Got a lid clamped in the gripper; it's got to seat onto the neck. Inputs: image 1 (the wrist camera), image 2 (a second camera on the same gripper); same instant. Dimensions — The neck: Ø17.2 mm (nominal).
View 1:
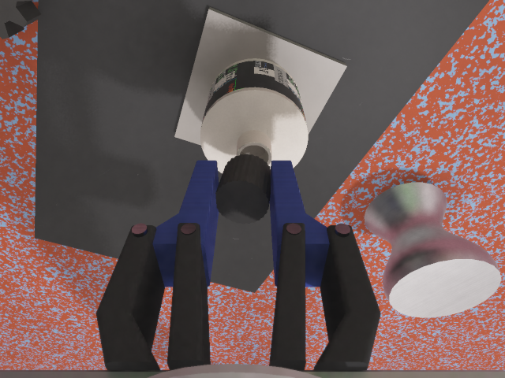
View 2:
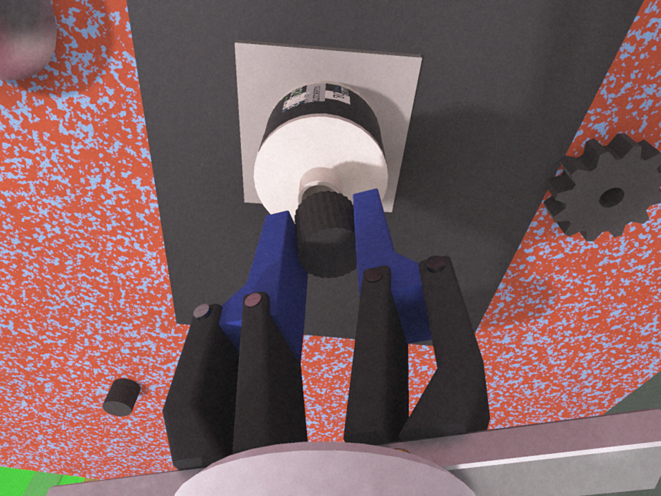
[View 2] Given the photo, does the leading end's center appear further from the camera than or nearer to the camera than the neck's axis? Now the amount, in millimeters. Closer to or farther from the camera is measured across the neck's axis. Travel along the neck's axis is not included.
nearer, 1.6 mm
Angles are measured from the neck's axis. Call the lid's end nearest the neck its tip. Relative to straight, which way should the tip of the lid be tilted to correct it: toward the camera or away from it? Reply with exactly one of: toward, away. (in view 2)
away
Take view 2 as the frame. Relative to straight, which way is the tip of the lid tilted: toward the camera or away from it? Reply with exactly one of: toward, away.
toward
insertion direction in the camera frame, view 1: [0.01, -0.65, 0.76]
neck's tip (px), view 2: (319, 200)
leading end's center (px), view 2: (325, 216)
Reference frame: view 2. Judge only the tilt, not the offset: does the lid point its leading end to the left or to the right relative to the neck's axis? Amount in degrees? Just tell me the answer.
left, 8°
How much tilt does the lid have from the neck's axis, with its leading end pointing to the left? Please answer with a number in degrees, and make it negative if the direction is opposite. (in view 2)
8
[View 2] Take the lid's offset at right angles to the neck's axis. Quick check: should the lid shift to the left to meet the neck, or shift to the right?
It should shift to the left.
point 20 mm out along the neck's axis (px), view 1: (253, 184)
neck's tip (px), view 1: (254, 157)
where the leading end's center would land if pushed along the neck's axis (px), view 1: (248, 158)
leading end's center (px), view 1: (248, 175)
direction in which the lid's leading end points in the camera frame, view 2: [-0.12, -0.66, 0.74]
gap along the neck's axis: 12.8 mm
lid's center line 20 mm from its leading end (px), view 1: (241, 202)
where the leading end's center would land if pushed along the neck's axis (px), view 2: (325, 197)
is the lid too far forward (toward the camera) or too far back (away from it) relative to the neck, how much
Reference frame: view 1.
too far back, 0.8 mm
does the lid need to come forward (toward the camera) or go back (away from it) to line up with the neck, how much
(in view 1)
forward, 0.8 mm
